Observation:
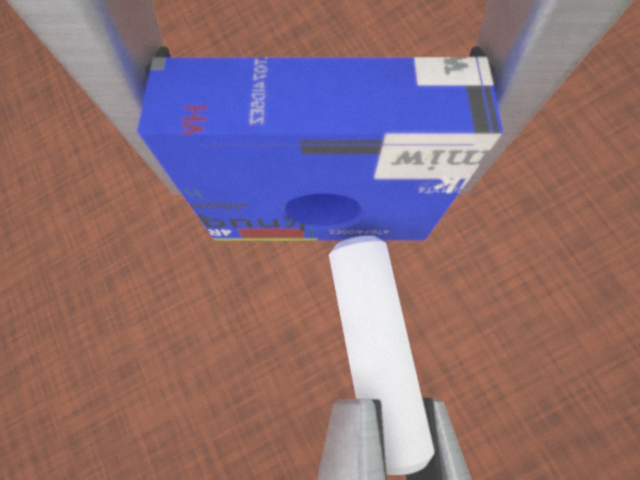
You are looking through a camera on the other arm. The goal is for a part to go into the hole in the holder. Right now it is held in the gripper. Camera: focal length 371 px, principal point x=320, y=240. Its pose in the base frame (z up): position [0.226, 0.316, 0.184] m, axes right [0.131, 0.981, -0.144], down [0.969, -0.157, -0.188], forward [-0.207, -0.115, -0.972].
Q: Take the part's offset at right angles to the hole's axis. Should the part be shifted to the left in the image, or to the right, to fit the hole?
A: It should be shifted to the left.
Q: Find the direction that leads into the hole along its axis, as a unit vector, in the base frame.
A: [-0.98, 0.10, -0.18]
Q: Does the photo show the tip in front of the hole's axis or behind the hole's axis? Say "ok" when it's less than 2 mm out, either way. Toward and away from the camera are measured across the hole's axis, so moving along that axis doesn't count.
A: Behind
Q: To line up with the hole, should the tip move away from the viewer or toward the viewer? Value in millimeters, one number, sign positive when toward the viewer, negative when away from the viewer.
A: 9
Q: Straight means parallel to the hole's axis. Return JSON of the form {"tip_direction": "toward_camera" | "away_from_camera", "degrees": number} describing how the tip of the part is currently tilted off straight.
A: {"tip_direction": "toward_camera", "degrees": 8}
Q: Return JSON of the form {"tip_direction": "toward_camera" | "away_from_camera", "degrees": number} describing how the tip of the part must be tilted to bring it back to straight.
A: {"tip_direction": "away_from_camera", "degrees": 8}
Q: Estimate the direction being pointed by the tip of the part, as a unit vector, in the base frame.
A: [-1.00, -0.05, -0.03]
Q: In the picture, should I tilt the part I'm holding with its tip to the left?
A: No
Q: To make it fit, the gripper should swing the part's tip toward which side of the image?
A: Right
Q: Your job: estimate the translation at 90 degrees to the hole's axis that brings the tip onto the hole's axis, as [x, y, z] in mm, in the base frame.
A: [-2.6, -6.7, 10.0]
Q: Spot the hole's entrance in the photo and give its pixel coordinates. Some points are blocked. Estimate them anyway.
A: x=322, y=214
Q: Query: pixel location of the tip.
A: x=355, y=242
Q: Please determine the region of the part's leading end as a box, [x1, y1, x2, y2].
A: [335, 235, 376, 248]
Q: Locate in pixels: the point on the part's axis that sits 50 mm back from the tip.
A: x=401, y=460
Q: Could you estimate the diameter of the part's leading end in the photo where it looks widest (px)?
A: 42 px
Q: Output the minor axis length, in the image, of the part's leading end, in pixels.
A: 9 px
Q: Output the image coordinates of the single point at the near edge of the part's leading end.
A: x=357, y=237
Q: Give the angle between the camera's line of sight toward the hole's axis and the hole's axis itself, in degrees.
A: 64°
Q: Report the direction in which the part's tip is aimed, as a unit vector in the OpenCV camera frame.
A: [-0.18, -0.95, 0.25]
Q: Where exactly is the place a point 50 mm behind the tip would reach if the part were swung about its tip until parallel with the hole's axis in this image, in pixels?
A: x=364, y=472
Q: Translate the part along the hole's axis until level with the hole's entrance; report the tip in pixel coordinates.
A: x=355, y=229
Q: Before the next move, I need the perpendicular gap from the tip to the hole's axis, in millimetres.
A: 12 mm
